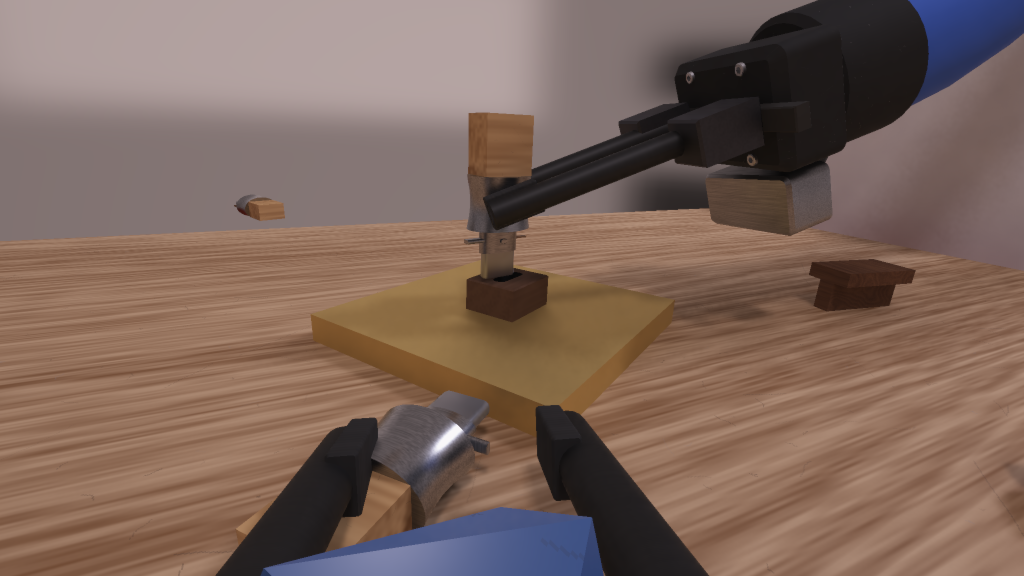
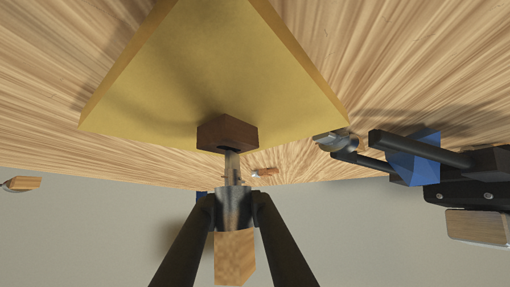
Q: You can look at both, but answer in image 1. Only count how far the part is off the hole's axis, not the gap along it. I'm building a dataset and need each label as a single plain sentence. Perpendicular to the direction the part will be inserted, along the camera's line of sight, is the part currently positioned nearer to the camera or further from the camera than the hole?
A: It is positioned nearer to the camera.

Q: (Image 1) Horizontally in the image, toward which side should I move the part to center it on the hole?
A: The right.
